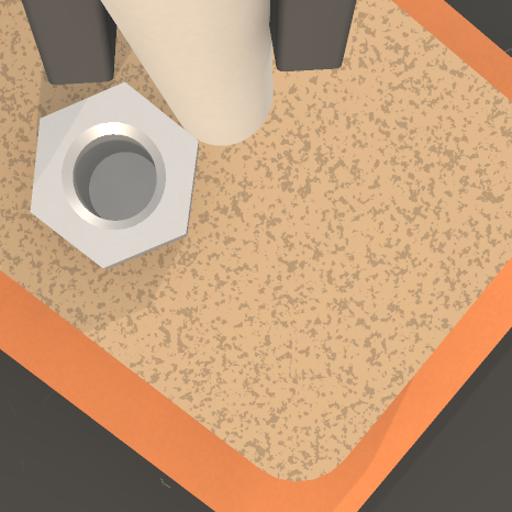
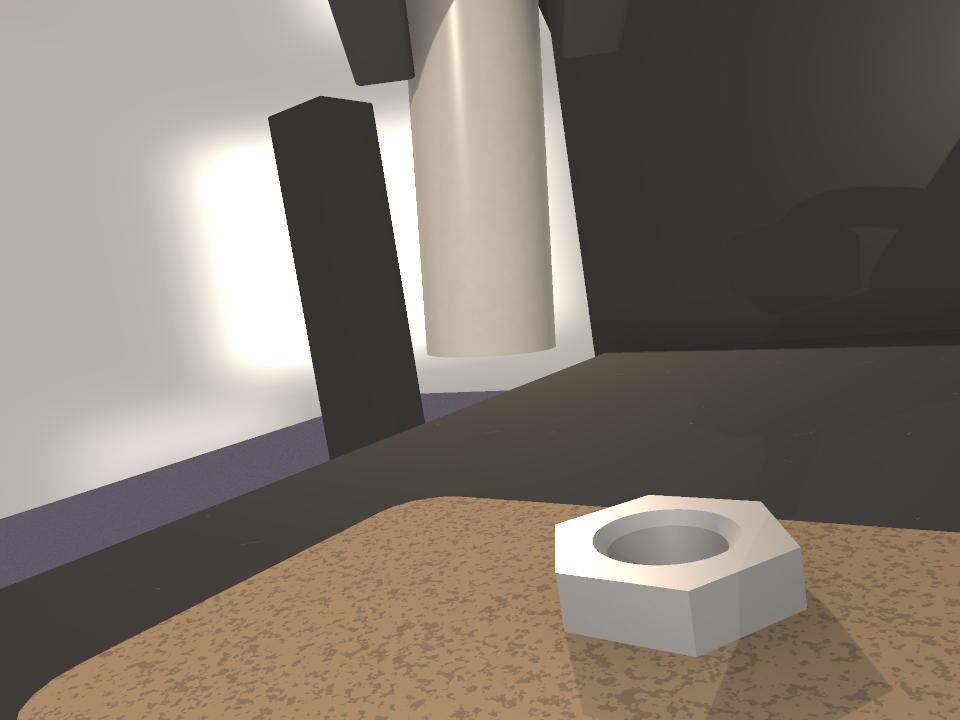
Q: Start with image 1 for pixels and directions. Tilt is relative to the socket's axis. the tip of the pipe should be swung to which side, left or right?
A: left
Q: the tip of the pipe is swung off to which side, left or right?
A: right
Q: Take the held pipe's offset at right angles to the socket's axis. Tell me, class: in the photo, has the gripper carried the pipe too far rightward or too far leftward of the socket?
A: It has carried it too far rightward.
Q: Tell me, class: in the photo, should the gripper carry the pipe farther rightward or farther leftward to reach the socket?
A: It should carry it farther leftward.
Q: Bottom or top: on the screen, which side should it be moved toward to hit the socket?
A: bottom
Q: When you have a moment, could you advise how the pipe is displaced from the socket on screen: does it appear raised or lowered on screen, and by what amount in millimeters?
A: Raised, 7 mm
